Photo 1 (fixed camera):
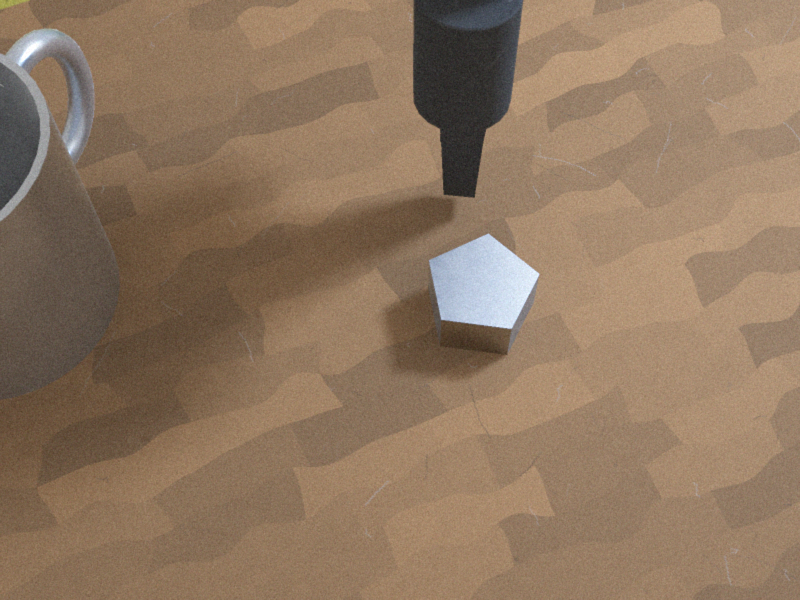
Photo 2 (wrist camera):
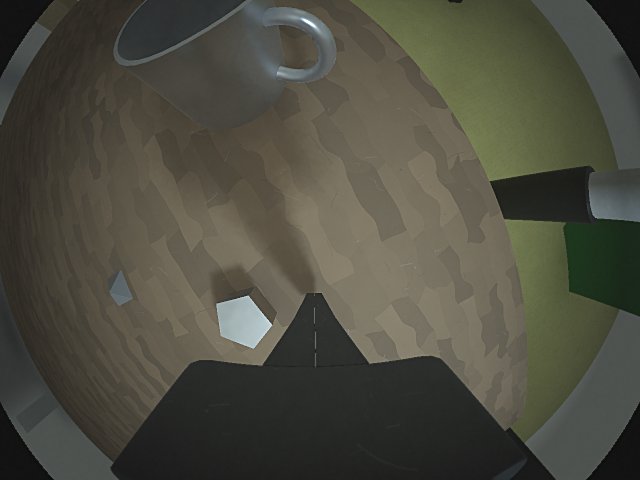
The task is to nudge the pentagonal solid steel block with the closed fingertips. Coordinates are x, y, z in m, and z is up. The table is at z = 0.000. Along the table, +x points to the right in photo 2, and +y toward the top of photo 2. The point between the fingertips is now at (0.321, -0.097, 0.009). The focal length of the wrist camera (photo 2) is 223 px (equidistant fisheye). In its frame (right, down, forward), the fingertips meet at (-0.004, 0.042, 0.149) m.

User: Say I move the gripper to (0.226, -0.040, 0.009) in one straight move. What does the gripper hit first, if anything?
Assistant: Nothing

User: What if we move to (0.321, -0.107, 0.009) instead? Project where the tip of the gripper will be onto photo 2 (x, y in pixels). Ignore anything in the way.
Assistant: (314, 313)
